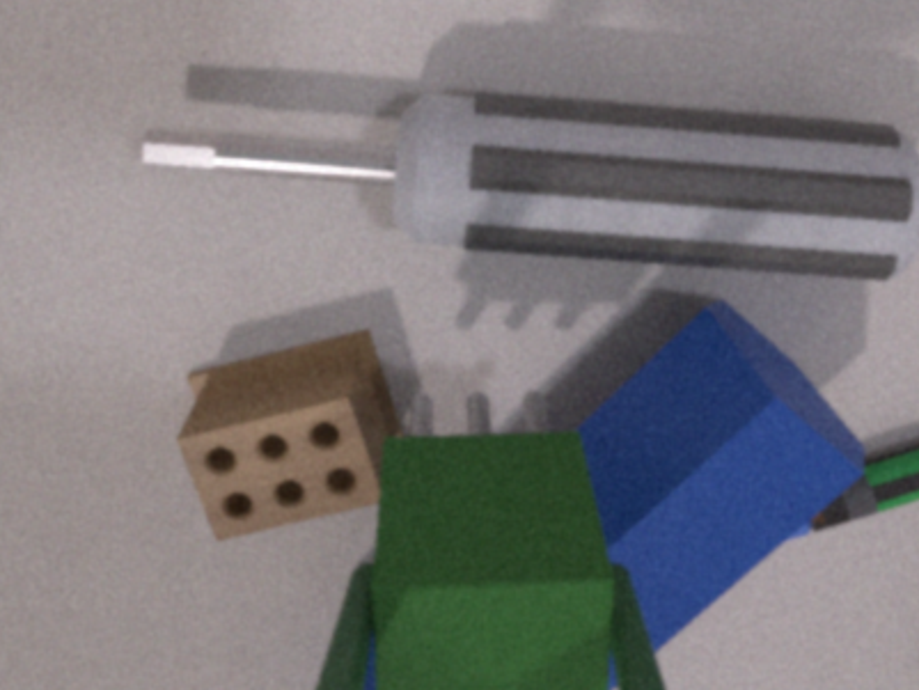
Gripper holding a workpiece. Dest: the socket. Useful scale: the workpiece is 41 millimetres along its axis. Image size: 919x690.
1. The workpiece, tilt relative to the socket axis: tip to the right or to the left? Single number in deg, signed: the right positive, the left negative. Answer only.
-2
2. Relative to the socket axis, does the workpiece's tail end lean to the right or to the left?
right
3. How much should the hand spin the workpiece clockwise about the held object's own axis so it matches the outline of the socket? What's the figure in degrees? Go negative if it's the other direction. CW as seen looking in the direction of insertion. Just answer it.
-15
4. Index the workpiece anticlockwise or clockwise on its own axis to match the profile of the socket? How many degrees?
anticlockwise, 15°
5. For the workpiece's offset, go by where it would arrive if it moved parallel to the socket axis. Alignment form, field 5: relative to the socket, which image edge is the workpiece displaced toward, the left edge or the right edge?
Right edge
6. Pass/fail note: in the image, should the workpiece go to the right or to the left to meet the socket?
To the left
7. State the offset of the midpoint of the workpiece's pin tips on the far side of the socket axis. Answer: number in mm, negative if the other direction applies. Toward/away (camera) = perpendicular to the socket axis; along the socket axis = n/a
-13.4
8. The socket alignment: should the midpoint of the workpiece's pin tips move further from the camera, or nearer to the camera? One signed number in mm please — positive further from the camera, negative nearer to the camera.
13.4
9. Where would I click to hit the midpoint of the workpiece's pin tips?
(477, 425)
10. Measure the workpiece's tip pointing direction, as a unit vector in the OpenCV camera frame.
[-0.05, -0.31, 0.95]
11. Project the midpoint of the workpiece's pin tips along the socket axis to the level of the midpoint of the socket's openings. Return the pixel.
(477, 417)
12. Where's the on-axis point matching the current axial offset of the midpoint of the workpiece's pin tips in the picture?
(278, 480)
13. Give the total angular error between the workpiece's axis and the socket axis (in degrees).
3°
